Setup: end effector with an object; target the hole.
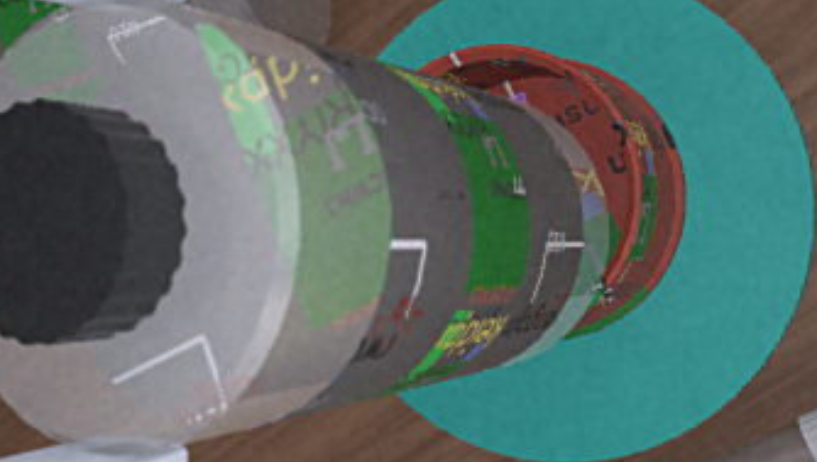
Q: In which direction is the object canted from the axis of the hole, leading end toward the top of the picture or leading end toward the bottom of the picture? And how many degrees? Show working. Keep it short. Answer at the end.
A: Leading end at (476, 231)
50 mm back along its center line: (381, 229)
If it were straight, that would be at (390, 229)
The difference has a component of 1.0 px toward the bottom of the picture
At about 4.93 px/mm, that's 1.0 / 4.93 = 0.2 mm
Its tail end leans asin(0.2 / 50) = 0° that way
Final answer: 0°

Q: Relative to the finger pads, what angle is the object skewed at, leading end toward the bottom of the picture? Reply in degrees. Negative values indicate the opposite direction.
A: 1

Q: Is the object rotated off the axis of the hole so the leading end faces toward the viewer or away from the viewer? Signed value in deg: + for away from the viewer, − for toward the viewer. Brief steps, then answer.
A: Leading end at (476, 231)
50 mm back along its center line: (381, 229)
If it were straight, that would be at (390, 229)
The difference has a component of 9.1 px away from the viewer
At about 4.51 px/mm, that's 9.1 / 4.51 = 2.0 mm
Its tail end leans asin(2.0 / 50) = 2° that way, so its leading end points toward the viewer
Final answer: -2

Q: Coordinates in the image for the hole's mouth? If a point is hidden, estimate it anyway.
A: (487, 193)

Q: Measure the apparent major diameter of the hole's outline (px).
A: 273 px

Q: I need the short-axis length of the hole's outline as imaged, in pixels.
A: 260 px

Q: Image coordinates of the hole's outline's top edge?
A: (496, 57)

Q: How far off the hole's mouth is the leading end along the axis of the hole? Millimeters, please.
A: 4.5 mm

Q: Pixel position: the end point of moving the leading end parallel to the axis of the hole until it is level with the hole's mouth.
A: (483, 231)

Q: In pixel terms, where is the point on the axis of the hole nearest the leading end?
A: (480, 193)
